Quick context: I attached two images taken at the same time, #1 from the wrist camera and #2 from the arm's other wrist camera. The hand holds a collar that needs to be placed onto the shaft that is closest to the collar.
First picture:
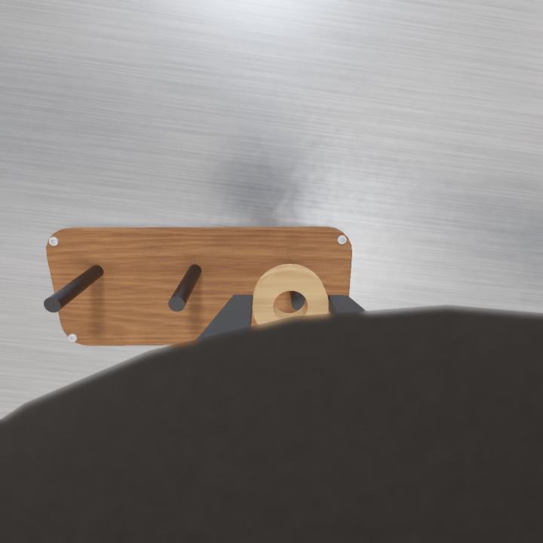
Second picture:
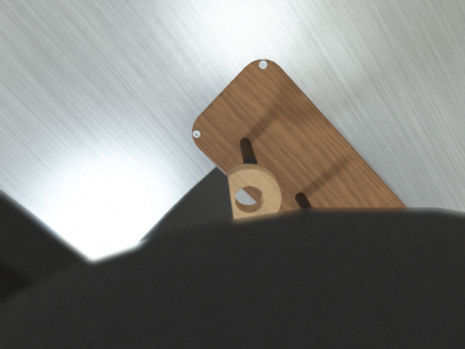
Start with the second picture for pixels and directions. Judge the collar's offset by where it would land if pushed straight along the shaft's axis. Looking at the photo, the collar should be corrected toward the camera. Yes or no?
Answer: Yes
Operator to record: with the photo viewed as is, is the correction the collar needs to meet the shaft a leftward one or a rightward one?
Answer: Rightward
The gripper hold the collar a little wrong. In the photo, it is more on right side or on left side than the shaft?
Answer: Left side
